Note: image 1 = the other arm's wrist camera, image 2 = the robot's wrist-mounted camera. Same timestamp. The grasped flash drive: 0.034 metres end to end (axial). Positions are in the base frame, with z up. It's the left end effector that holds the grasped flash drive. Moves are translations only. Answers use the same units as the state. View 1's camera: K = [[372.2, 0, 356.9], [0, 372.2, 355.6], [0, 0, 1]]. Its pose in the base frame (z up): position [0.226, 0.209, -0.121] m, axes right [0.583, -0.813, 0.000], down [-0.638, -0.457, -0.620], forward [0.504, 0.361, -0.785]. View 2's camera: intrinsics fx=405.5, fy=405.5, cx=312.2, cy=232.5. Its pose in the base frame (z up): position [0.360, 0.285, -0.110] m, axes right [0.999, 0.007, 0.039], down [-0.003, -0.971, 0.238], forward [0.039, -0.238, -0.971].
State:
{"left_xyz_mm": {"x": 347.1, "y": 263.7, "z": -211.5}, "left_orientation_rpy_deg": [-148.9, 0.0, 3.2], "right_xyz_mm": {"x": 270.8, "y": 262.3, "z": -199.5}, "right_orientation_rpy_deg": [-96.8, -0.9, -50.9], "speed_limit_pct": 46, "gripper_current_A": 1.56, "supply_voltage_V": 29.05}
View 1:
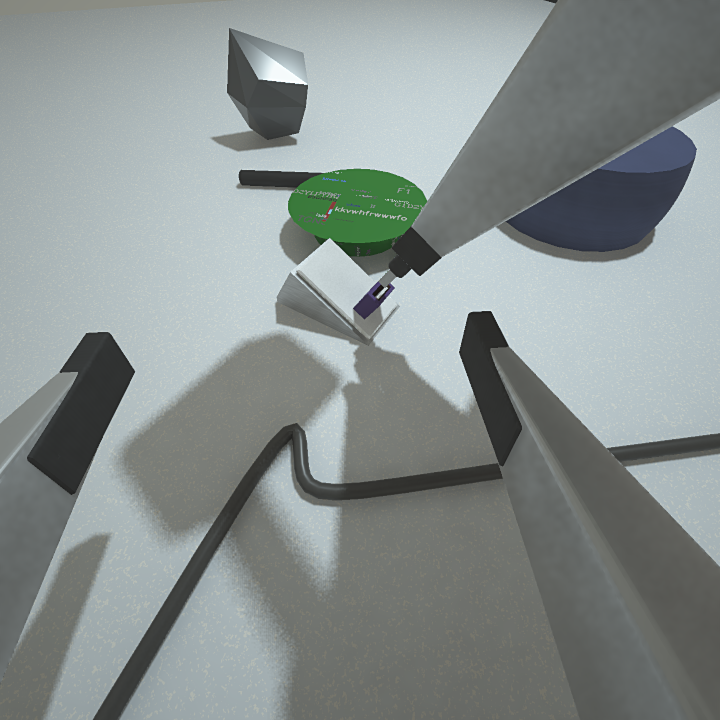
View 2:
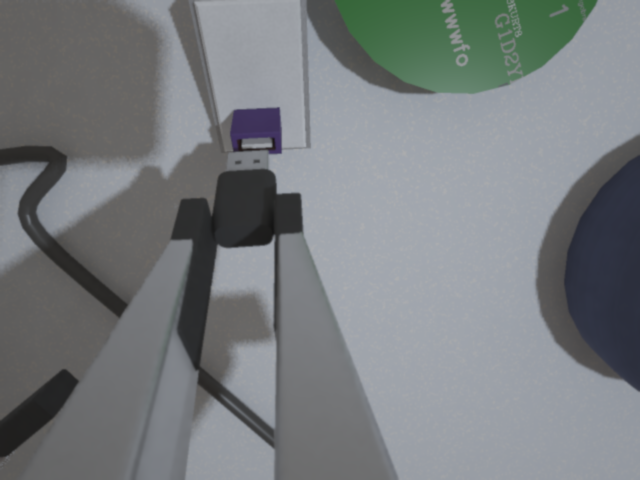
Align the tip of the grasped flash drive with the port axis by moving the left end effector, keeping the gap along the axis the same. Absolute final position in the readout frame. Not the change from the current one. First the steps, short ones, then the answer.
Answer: Now at {"x": 347.1, "y": 263.7, "z": -211.5}
Move by {"x": 1.6, "y": -2.1, "z": -1.3}
x: 347.1 + 1.6 = 348.7
y: 263.7 - 2.1 = 261.6
z: -211.5 - 1.3 = -212.8
Final answer: {"x": 348.7, "y": 261.6, "z": -212.8}

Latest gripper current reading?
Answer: 1.56 A
